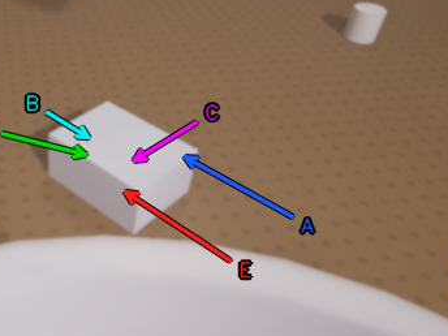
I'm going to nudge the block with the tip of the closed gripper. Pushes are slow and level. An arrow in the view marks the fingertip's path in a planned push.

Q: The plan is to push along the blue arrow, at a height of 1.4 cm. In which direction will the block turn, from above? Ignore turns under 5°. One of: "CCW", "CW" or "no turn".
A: CCW
